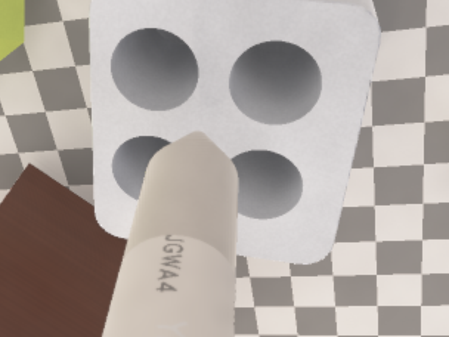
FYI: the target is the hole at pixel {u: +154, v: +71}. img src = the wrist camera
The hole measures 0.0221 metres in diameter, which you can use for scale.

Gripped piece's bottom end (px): (197, 140)
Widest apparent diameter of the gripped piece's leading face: 21 px
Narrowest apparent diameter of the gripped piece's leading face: 18 px
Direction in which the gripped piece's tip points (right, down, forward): [0.11, -0.52, 0.85]
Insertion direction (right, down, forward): [0.18, -0.53, 0.83]
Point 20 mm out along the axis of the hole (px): (136, 108)
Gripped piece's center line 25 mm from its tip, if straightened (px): (180, 198)
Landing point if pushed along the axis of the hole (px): (202, 124)
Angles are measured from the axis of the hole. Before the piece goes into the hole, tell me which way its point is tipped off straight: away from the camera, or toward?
Away
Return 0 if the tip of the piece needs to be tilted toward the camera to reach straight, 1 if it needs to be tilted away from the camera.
0
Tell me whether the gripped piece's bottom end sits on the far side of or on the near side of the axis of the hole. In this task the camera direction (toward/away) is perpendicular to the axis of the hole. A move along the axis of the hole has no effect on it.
Far side
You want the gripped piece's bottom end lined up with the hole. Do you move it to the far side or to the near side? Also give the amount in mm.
9 mm to the near side
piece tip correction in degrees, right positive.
4
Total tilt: 4 degrees
